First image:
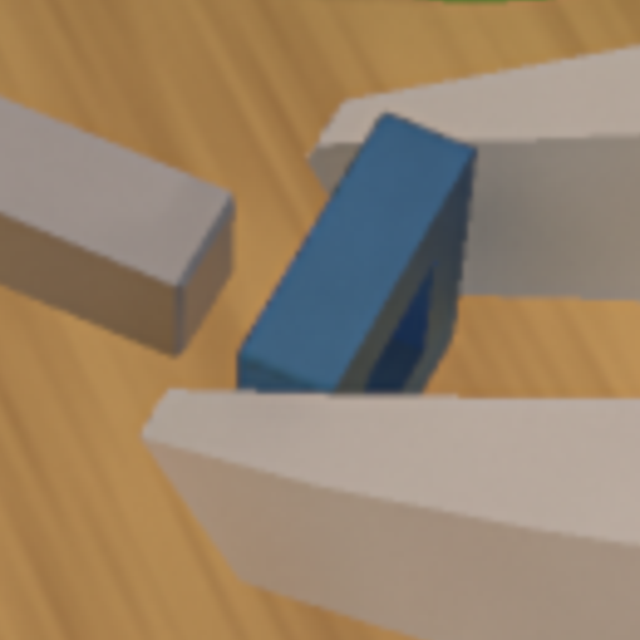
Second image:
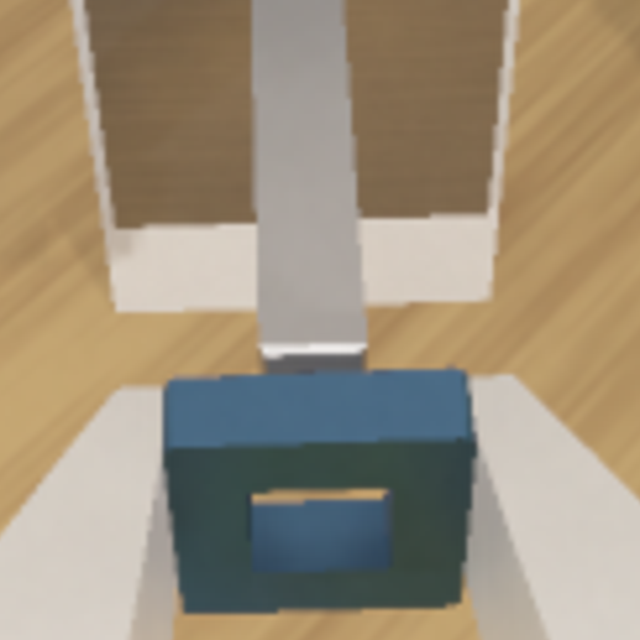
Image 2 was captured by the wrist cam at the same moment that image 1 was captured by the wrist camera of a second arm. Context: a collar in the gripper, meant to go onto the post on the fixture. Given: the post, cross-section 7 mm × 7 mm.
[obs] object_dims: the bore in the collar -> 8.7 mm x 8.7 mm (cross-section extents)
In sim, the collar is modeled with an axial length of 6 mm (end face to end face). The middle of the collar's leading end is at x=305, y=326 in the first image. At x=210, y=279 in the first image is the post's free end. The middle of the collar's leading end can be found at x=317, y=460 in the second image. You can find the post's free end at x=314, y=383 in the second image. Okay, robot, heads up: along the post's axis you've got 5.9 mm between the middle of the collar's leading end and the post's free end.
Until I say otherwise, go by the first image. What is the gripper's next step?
It's lined up and straight, so push it straight on.
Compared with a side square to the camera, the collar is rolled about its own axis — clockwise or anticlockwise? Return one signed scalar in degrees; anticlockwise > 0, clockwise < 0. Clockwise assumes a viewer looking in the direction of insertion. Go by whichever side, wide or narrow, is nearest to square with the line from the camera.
-33
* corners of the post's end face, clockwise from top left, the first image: x=235, y=205, x=233, y=271, x=184, y=351, x=185, y=287
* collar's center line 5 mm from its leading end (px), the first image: x=386, y=360
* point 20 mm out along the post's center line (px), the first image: x=538, y=416
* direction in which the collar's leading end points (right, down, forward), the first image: [-0.90, -0.40, 0.19]
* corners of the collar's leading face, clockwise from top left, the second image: x=162, y=374, x=469, y=364, x=454, y=537, x=182, y=545
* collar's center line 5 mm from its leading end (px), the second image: x=320, y=524
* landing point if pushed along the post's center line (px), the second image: x=313, y=389
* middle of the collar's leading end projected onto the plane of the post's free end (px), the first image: x=209, y=286
